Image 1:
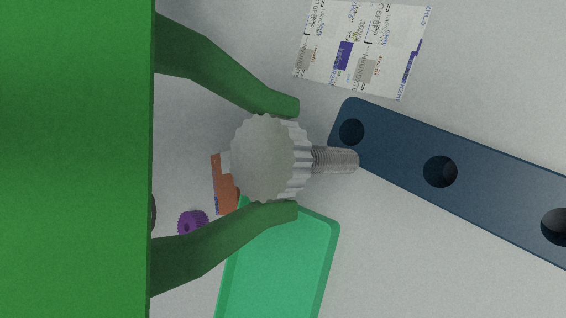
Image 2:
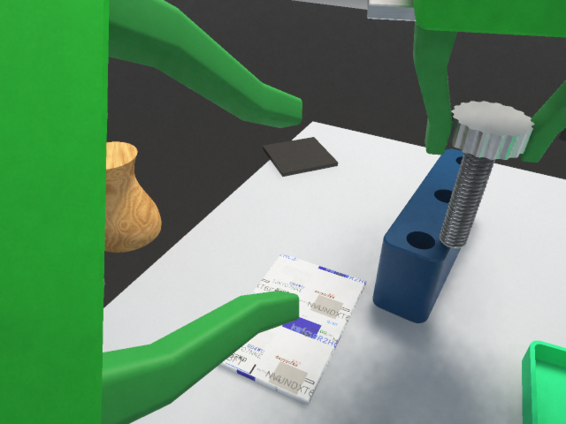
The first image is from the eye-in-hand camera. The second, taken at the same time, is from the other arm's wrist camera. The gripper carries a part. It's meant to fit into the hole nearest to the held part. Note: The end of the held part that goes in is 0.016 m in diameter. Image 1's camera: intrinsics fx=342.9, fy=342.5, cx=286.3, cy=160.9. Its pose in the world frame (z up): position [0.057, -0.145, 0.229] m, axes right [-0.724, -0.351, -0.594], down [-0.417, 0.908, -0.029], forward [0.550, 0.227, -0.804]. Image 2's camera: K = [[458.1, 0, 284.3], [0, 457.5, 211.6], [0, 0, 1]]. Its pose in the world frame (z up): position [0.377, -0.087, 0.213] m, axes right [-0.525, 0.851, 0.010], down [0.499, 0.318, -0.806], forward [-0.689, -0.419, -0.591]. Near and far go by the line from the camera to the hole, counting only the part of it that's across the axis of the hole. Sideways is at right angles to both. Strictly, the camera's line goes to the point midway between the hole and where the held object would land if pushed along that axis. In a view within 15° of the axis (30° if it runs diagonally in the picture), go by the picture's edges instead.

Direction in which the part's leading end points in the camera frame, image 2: [-0.02, 0.79, 0.61]
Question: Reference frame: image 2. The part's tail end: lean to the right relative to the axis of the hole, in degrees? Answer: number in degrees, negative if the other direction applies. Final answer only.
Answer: 1
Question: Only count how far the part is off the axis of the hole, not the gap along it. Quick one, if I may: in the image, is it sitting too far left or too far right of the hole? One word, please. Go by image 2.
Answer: right
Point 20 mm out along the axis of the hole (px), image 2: [427, 213]
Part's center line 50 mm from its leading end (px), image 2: [475, 169]
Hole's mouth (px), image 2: [420, 240]
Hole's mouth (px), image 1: [351, 132]
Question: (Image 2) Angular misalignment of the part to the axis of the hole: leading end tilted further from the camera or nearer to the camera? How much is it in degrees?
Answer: Further, 1°
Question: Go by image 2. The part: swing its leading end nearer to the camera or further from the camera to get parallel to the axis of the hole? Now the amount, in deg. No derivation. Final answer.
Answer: Nearer, 1°
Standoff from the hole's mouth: 2 mm
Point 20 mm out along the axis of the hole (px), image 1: [335, 128]
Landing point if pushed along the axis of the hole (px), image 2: [451, 243]
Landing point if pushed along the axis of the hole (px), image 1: [350, 161]
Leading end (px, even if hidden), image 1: [348, 161]
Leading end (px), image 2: [452, 240]
